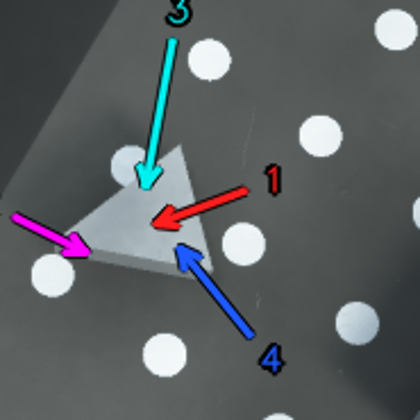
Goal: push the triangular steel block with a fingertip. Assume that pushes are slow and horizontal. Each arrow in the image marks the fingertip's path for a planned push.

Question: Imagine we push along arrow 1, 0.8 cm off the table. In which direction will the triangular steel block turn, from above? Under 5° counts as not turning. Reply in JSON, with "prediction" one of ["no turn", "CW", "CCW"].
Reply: {"prediction": "no turn"}
